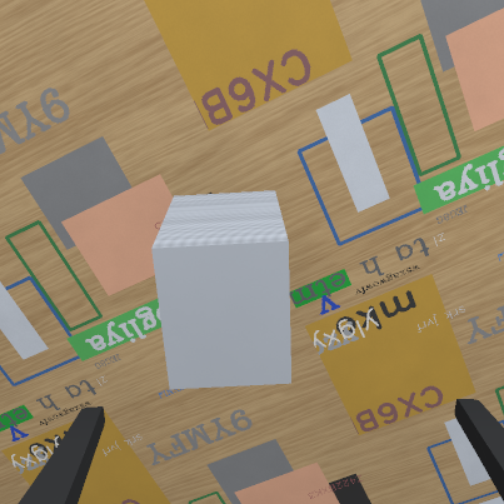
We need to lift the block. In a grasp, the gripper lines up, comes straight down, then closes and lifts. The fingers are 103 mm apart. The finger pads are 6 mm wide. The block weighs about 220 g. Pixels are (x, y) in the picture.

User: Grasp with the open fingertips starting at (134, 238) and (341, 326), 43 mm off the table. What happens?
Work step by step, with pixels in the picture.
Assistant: Way in: clear.
The fingers overlap it by 29 mm from their tips.
Width at the pads: 59 mm
Once gripped, the pads press on it about 25° from head-on.
Weight: about 220 g
Center of mass: (227, 280), 5 mm horizontally from the middle of where it's gripped
The pads can hold that.
Answer: It's held firmly, and lifts cleanly.
